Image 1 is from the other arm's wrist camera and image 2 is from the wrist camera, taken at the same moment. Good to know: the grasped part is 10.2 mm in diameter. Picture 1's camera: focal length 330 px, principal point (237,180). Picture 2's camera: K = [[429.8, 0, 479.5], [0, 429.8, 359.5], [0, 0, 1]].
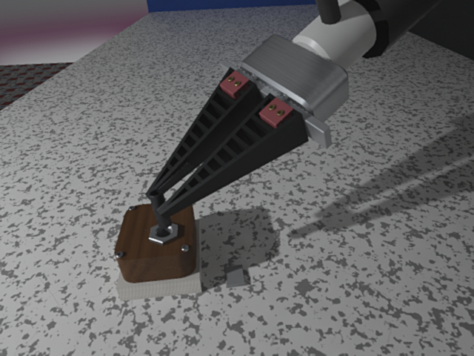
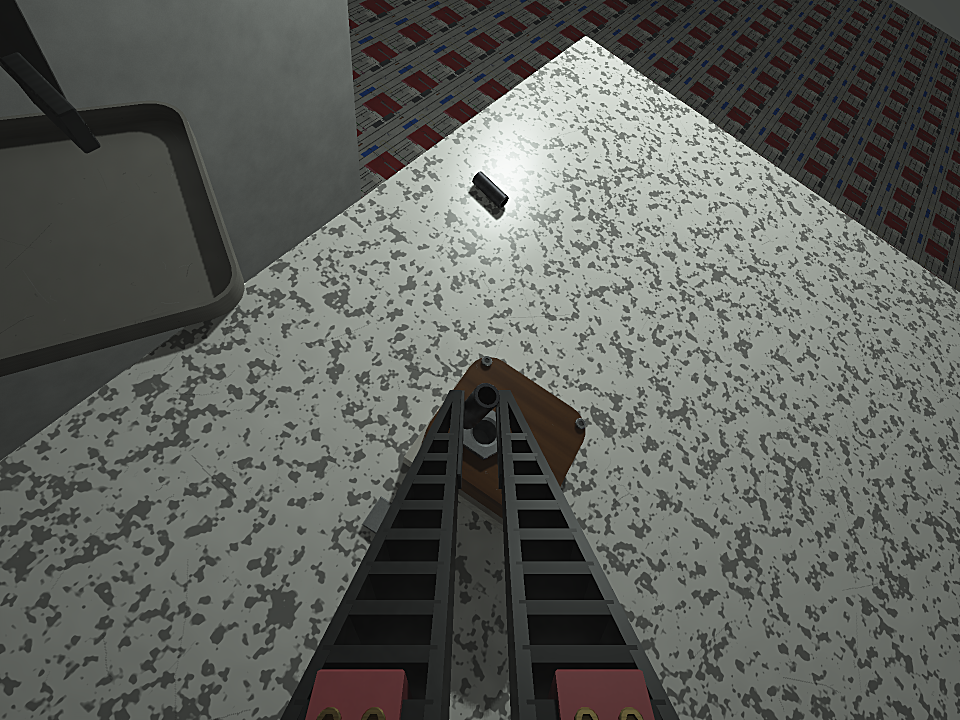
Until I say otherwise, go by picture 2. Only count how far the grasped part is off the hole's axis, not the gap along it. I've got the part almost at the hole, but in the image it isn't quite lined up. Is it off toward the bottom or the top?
top

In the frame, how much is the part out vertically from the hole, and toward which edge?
2 mm, toward the top edge

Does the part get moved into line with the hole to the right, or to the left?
right

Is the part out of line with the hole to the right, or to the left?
left

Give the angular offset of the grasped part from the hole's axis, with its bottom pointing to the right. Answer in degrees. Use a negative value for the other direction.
-6

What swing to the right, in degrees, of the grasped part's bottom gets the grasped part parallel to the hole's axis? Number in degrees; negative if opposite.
6
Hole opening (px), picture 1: (163,231)
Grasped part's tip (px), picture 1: (165,224)
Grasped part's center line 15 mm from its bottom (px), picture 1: (160,208)
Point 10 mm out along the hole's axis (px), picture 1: (161,221)
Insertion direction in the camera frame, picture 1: [0.04, 0.83, 0.56]
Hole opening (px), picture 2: (485,431)
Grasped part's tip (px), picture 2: (466,417)
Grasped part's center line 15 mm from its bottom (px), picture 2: (476,406)
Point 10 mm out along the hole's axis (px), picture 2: (490,426)
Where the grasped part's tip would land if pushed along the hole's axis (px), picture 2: (460,426)
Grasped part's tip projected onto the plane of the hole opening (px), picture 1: (168,240)

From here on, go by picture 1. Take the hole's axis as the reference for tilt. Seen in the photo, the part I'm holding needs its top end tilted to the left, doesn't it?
No

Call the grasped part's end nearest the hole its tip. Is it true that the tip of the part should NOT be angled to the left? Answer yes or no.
no
